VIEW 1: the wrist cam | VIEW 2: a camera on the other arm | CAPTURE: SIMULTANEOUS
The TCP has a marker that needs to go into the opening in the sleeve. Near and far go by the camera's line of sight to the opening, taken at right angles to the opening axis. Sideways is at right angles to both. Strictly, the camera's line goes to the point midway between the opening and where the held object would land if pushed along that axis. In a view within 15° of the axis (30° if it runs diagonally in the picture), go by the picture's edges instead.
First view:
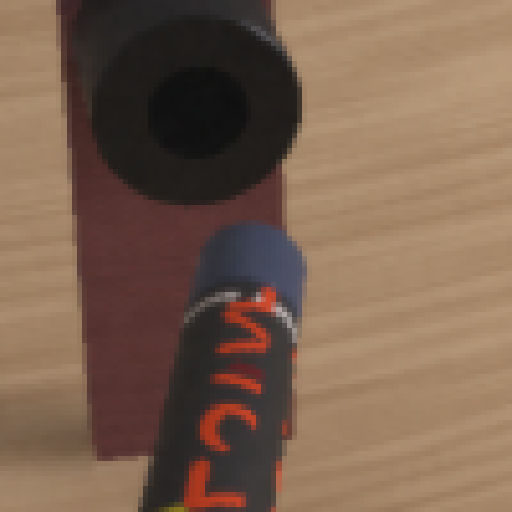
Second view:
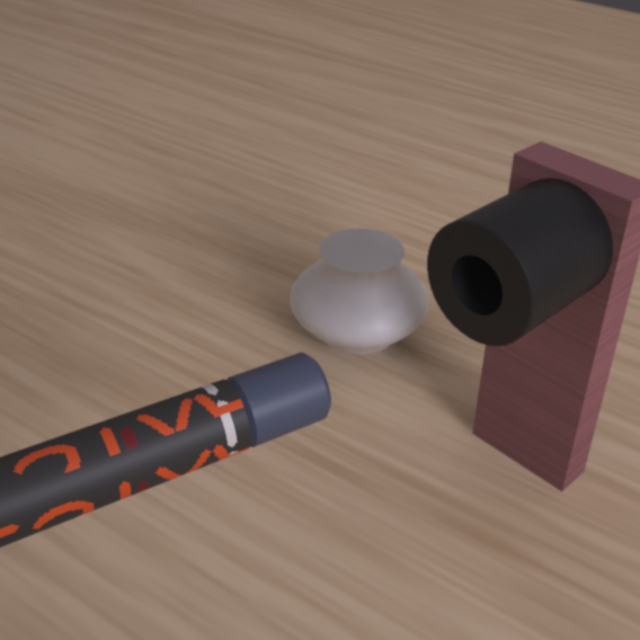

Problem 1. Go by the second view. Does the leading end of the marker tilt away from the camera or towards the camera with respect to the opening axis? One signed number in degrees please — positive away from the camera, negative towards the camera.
-10
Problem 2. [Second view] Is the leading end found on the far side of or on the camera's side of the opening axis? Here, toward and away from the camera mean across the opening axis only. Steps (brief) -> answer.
The second view: leading end at (316, 384), opening at (476, 285)
The first view: leading end at (252, 265), opening at (198, 112)
Let g be the gap along the axis, d the offset away from the second view's camera, and s the offset downward in the second view
s ≈ 0.7 mm
In the second view it looks 31.2 mm out along the axis: 0.72 g + 0.69 d = 31.2
In the first view it looks -0.2 mm across the axis (right is positive): -0.83 d + 0.56 s = -0.2
Solving: g = 42.6 mm, d = 0.7 mm
Final answer: far side
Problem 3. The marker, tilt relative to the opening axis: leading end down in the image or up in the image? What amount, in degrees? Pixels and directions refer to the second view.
10° down
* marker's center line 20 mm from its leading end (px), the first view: (236, 355)
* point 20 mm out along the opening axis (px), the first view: (221, 175)
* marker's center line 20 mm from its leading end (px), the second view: (203, 426)
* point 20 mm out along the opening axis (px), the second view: (408, 325)
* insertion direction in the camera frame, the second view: [0.68, -0.38, 0.62]
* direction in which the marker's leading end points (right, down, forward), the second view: [0.84, -0.28, 0.47]
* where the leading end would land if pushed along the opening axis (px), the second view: (476, 289)
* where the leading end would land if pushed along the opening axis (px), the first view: (198, 119)
